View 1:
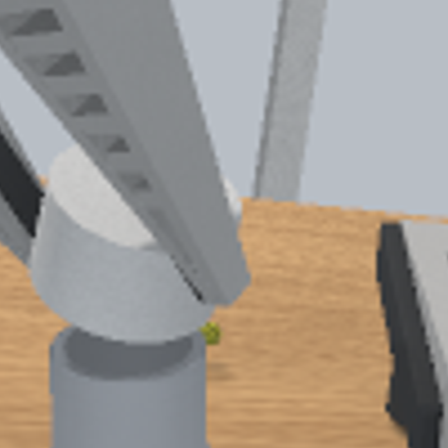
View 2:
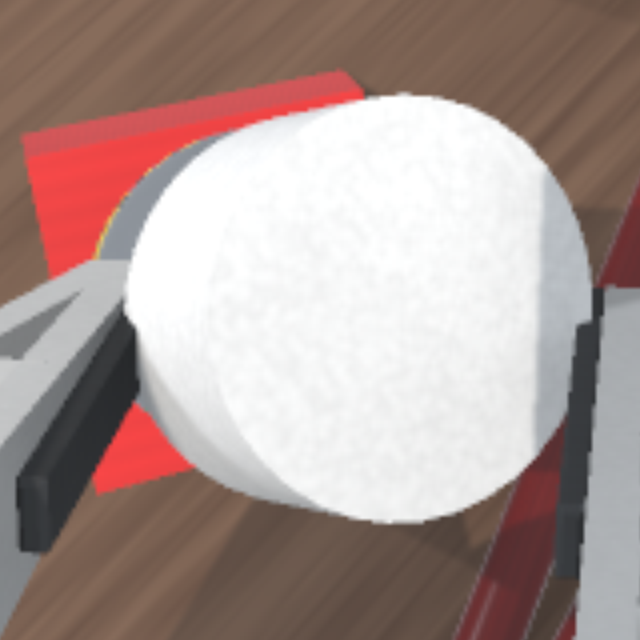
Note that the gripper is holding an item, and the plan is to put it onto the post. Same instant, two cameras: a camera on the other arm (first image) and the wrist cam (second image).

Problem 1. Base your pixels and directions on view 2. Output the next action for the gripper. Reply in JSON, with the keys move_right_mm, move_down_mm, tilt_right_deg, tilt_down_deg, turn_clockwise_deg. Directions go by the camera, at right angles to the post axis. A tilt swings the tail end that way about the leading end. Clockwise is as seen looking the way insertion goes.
{"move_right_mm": 0.0, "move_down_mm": -0.8, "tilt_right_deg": -17, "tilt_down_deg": 1, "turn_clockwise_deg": 0}
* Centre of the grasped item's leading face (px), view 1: (123, 280)
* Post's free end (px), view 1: (128, 343)
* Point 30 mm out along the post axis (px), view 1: (126, 129)
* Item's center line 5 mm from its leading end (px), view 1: (131, 250)
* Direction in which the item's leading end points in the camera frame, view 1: [-0.24, 0.87, 0.43]
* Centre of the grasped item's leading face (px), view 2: (313, 305)
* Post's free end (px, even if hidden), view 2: (296, 291)
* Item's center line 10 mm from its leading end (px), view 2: (381, 305)
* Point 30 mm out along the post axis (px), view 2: (360, 299)
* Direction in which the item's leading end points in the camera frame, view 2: [-0.59, 0.12, 0.80]
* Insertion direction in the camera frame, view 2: [-0.33, 0.11, 0.94]
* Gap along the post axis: 9 mm
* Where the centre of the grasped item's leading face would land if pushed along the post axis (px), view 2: (296, 302)
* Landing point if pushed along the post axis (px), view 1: (124, 346)
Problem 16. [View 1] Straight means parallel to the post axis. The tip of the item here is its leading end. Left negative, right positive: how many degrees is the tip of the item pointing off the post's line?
-12°
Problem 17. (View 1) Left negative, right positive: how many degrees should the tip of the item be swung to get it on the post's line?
12°
